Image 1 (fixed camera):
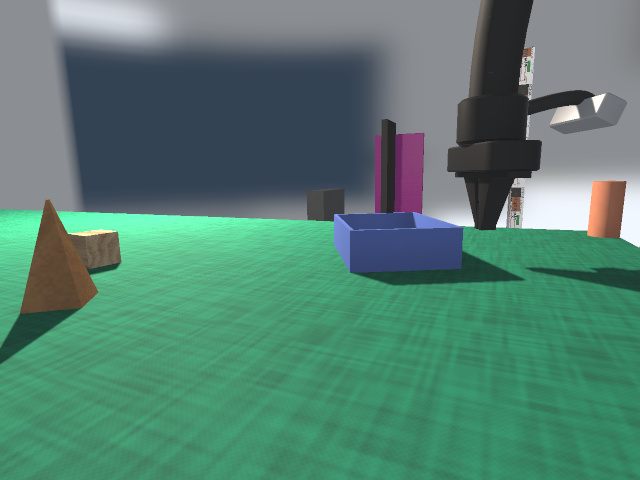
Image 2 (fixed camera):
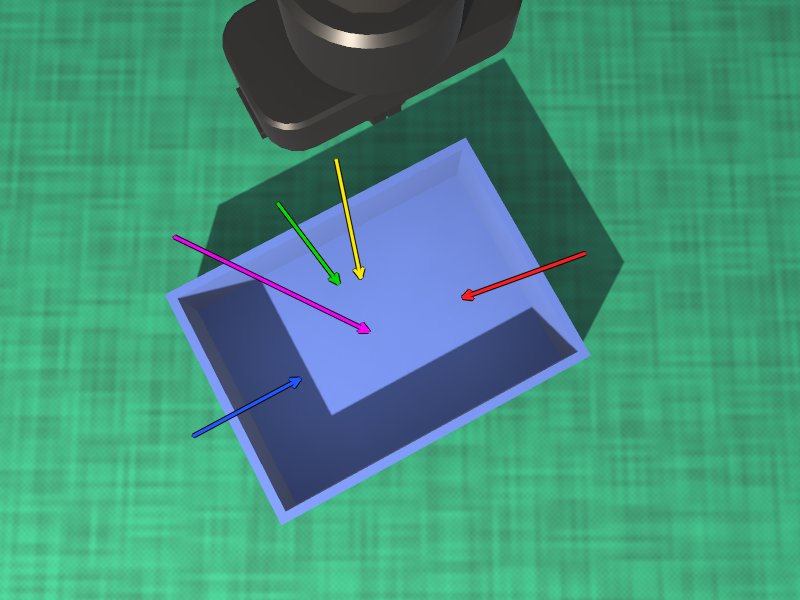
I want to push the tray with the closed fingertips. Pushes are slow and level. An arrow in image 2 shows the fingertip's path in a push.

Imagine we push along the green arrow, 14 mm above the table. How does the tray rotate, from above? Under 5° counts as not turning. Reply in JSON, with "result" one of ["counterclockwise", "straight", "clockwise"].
{"result": "straight"}
